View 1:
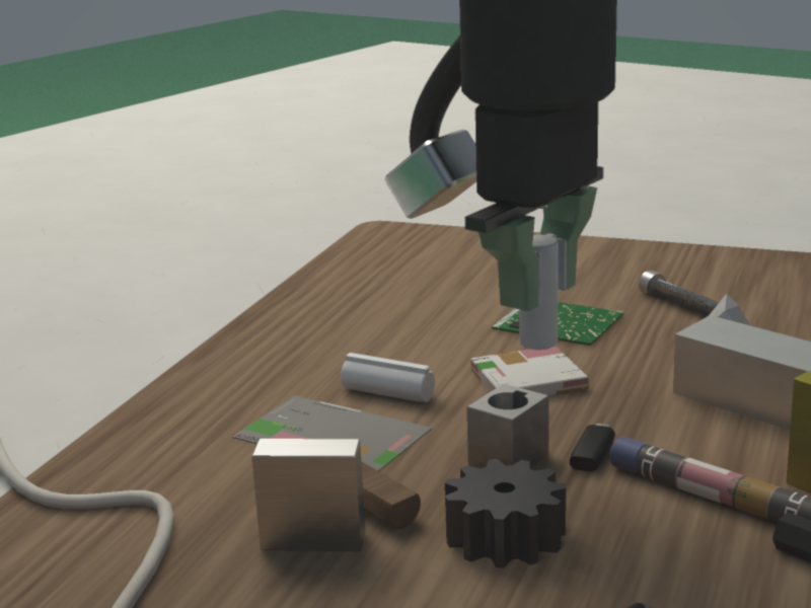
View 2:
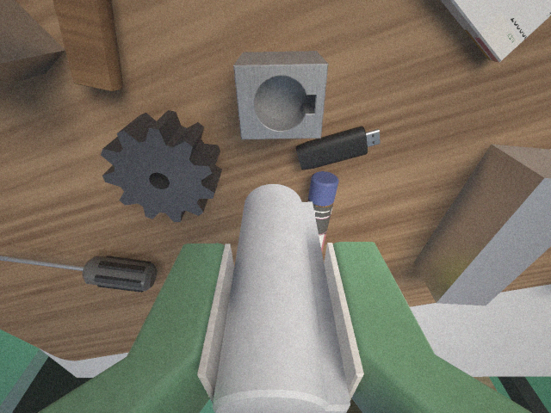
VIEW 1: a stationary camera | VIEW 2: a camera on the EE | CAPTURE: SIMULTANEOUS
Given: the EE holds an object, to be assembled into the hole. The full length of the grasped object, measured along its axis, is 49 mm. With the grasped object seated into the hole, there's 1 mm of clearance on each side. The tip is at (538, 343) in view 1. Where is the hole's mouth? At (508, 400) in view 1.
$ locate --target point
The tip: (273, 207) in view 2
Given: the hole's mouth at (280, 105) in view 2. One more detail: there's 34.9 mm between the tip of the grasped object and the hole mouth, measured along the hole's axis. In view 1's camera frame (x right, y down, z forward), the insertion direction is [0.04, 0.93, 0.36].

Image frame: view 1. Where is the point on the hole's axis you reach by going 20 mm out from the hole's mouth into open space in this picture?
(507, 362)

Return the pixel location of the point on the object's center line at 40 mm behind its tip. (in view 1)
(538, 259)

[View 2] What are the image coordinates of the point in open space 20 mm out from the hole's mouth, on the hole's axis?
(282, 125)

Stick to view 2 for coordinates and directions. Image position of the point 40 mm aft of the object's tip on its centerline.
(271, 350)

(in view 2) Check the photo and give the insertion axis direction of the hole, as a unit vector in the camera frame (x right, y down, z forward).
[0.00, -0.62, 0.79]

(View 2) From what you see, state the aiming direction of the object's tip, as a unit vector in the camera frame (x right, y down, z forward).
[0.00, -0.62, 0.79]

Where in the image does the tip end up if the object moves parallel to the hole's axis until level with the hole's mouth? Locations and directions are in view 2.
(274, 153)

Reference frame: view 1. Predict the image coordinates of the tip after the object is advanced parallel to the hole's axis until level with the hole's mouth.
(538, 412)

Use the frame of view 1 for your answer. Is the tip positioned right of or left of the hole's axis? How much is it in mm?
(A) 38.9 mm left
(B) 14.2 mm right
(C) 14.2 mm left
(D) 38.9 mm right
B

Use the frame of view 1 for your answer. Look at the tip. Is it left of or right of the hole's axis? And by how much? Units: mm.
right, 14.2 mm

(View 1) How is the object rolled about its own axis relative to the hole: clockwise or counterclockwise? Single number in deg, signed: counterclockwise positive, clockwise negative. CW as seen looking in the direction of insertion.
0

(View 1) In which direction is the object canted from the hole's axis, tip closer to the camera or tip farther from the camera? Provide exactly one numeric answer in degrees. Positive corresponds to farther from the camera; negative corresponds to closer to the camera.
0

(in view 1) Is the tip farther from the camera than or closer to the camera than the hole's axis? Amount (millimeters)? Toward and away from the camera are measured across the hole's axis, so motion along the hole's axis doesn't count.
closer, 12.7 mm

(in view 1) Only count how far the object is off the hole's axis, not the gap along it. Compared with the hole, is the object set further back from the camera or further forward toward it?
Further forward
